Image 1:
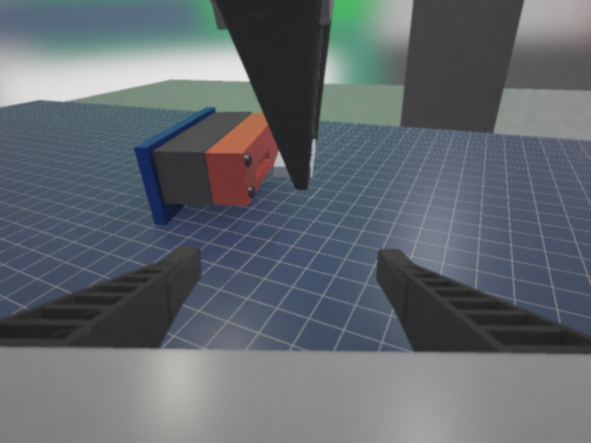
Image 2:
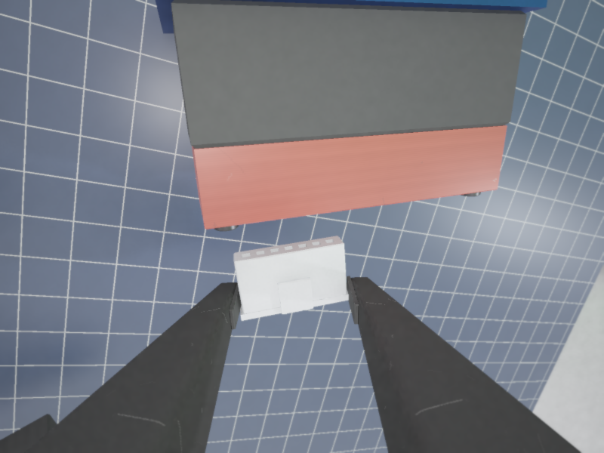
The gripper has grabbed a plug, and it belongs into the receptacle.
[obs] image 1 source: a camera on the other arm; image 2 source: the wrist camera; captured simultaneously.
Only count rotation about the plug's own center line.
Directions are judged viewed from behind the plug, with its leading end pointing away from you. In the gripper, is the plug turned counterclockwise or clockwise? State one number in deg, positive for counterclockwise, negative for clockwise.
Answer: -10.2

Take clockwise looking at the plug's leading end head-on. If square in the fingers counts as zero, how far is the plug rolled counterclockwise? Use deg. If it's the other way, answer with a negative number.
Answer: +10.2

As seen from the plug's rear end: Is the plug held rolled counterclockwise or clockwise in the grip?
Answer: clockwise

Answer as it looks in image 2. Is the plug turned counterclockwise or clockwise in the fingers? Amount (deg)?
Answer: 10.2 degrees counterclockwise
